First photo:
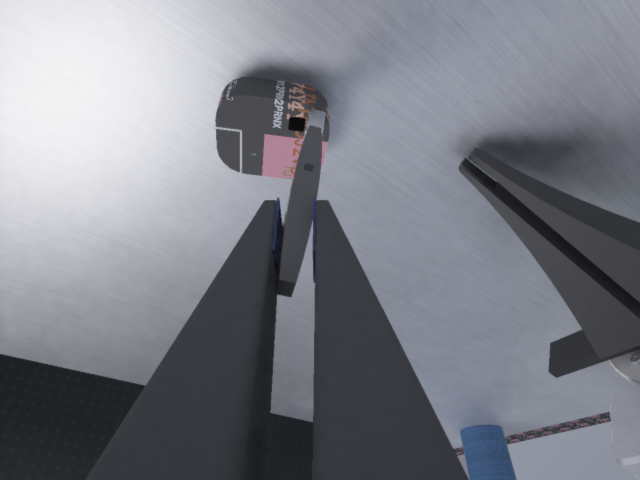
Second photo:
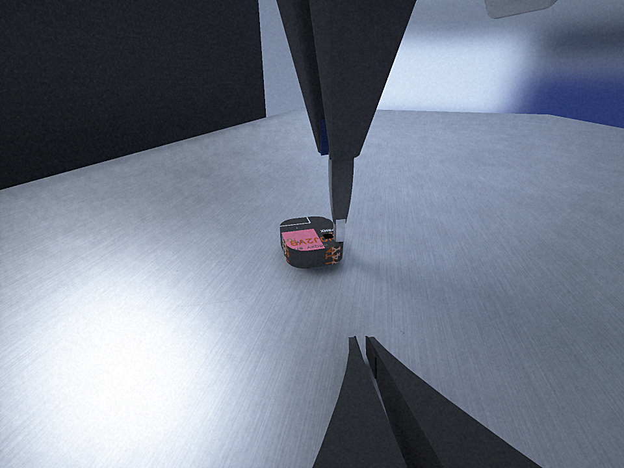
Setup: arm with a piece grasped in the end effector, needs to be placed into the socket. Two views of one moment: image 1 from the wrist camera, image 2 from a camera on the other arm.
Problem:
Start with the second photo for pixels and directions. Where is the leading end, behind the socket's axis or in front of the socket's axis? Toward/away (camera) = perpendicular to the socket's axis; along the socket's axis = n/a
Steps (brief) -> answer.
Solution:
The second photo: leading end at x=338, y=239, socket at x=328, y=236
The first photo: leading end at x=316, y=116, socket at x=296, y=124
Let g be the gap along the axis, d the offset away from the second photo's camera, and s the offset to the right in the second photo
s ≈ 6.4 mm
In the second photo it looks -1.9 mm out along the axis: 0.87 g + 0.49 d - 0.01 s = -1.9
In the first photo it looks 6.8 mm across the axis (right is positive): -0.91 d + 0.42 s = 6.8
Solving: g = 0.4 mm, d = -4.5 mm
Final answer: in front
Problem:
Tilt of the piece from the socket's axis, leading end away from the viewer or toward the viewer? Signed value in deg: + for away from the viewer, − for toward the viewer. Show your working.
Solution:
Leading end at x=338, y=239
30 mm back along its center line: x=340, y=189
If it were straight, that would be at x=342, y=191
The difference has a component of 1.8 px away from the viewer
At about 0.64 px/mm, that's 1.8 / 0.64 = 2.8 mm
Its back end leans asin(2.8 / 30) = 5° that way, so its leading end points toward the viewer
Final answer: -5
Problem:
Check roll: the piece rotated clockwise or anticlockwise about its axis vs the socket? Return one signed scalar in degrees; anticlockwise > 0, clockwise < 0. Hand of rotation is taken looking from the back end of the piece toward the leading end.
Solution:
-4
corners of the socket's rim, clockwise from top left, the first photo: x=289, y=115, x=306, y=118, x=304, y=132, x=287, y=130
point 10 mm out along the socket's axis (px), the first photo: x=296, y=140
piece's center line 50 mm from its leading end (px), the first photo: x=298, y=217
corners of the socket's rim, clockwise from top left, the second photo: x=322, y=234, x=331, y=233, x=334, y=237, x=325, y=239
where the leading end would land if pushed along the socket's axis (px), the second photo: x=338, y=240
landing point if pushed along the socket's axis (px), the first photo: x=316, y=116
